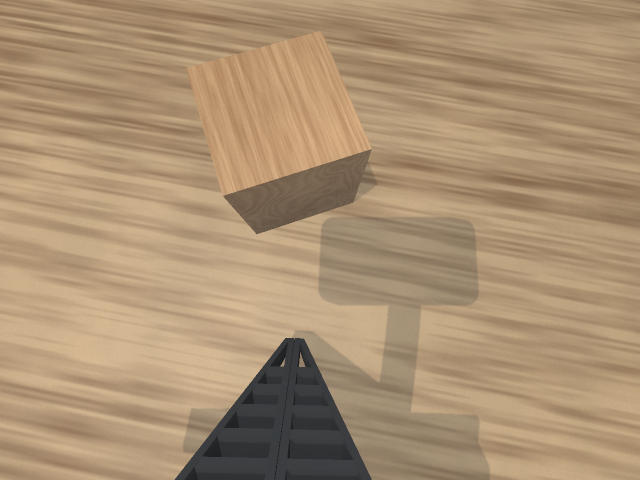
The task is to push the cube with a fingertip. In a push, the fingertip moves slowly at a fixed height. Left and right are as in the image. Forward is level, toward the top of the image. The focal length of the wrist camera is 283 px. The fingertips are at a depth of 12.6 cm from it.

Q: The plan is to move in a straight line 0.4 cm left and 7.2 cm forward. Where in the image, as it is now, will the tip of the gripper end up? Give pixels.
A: [288, 191]

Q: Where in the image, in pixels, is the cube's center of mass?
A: [284, 147]

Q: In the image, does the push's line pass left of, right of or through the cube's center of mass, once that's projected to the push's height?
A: Through it

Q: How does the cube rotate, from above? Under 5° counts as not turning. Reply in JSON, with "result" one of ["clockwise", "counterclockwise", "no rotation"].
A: {"result": "no rotation"}

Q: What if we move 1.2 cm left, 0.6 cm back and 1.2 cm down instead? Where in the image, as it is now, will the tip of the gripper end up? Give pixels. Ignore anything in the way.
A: [271, 352]

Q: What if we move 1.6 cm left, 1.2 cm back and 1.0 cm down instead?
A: [261, 367]
